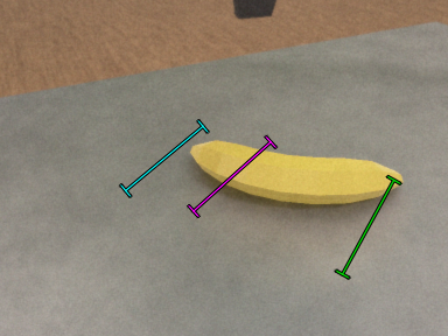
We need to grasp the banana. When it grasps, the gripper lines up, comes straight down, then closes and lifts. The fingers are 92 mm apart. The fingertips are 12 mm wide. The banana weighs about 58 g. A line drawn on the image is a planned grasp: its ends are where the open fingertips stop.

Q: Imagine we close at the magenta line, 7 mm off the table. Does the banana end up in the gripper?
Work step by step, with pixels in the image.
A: Open fingertips: [193, 211] and [270, 142]
Way in: clear.
The fingers overlap it by 18 mm from their tips.
Width at the pads: 27 mm
Once gripped, the pads press on it head-on.
Weight: about 58 g
Center of mass: [286, 173], 35 mm horizontally from the middle of where it's gripped
The pads can hold that.
Answer: Yes.
